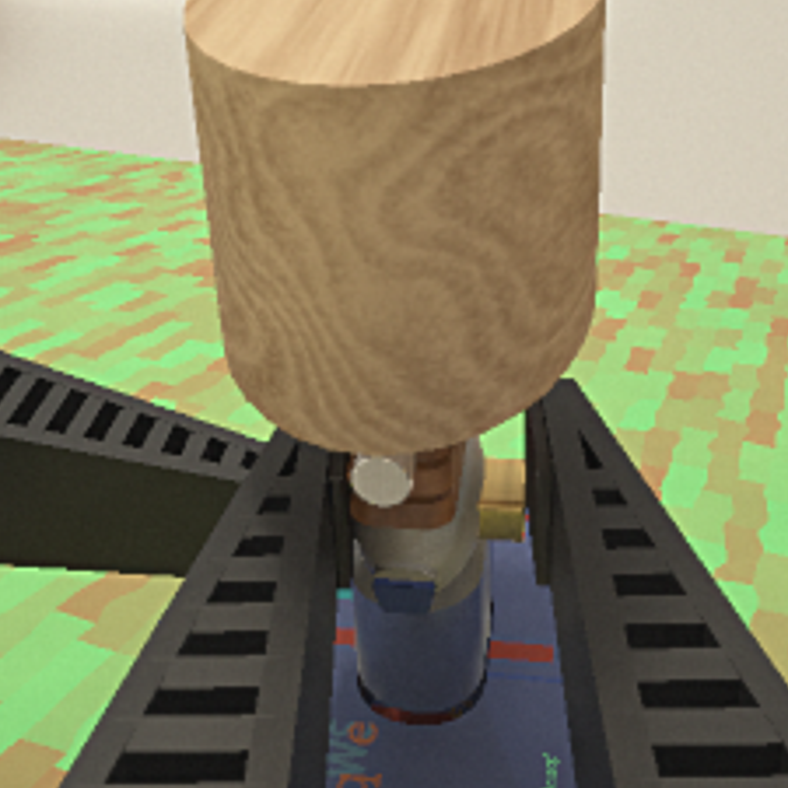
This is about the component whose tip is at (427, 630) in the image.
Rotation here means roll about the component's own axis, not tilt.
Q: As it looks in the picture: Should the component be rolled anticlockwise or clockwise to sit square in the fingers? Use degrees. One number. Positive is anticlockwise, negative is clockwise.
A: 8
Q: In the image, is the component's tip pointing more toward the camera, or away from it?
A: away
